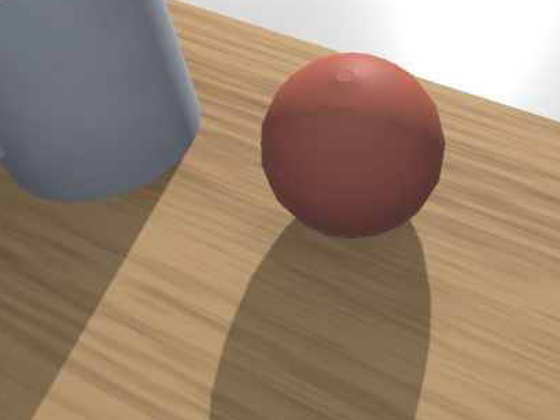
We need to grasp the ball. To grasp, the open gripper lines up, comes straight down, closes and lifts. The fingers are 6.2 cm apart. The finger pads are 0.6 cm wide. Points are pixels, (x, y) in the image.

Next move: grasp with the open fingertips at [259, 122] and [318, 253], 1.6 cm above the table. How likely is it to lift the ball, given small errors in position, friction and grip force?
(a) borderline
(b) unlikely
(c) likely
b
